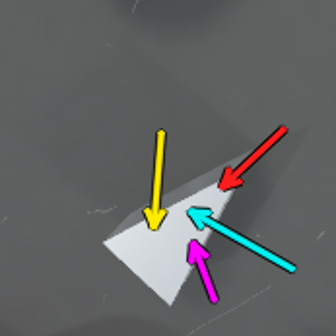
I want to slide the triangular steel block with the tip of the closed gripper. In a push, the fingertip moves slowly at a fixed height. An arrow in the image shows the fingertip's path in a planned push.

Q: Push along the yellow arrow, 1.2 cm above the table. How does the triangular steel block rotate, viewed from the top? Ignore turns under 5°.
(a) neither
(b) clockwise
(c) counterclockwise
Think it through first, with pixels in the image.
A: The push goes from (161, 132) to (153, 226).
In the image, it goes mostly down.
The center of mass is at (180, 226).
The push's line passes left of the center of mass.
Pushing down, left of the center of mass, turns it counterclockwise.
Answer: c
